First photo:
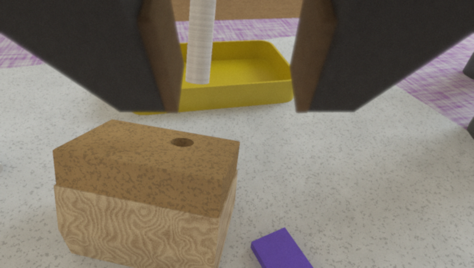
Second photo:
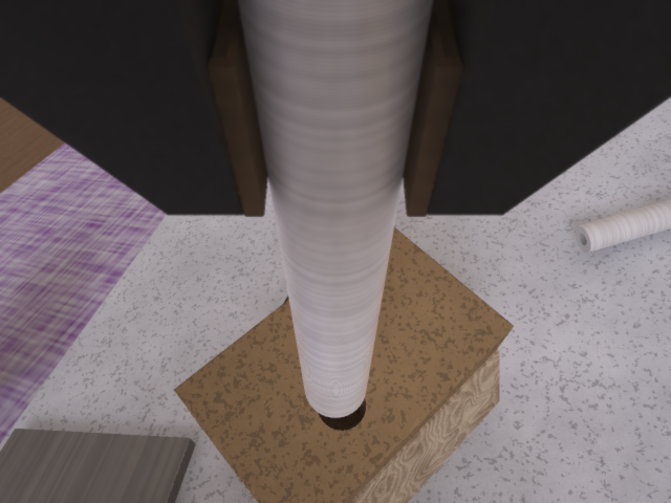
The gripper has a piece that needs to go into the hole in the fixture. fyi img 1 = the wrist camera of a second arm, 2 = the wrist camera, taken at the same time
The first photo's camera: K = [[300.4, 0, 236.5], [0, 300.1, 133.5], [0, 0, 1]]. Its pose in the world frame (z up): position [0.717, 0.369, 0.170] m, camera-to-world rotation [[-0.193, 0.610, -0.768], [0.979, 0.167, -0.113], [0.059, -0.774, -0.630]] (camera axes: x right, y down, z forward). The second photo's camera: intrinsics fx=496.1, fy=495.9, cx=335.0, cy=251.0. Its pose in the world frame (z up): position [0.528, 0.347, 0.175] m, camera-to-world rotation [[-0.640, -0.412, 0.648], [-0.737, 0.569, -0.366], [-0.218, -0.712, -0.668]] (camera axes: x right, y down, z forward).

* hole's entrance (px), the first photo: [182, 142]
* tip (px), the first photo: [197, 81]
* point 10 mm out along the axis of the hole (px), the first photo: [183, 125]
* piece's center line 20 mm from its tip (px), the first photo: [200, 42]
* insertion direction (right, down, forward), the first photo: [-0.12, 0.93, 0.35]
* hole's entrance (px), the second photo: [341, 405]
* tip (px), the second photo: [335, 386]
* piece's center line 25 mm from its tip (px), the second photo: [335, 337]
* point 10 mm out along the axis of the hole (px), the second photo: [342, 394]
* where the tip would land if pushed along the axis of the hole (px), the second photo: [335, 428]
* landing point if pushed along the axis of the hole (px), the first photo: [192, 141]
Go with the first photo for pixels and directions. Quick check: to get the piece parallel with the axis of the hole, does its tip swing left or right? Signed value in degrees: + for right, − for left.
0
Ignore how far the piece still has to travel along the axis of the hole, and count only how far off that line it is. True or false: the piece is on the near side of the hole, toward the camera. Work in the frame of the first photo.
False
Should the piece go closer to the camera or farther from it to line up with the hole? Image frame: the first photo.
Closer
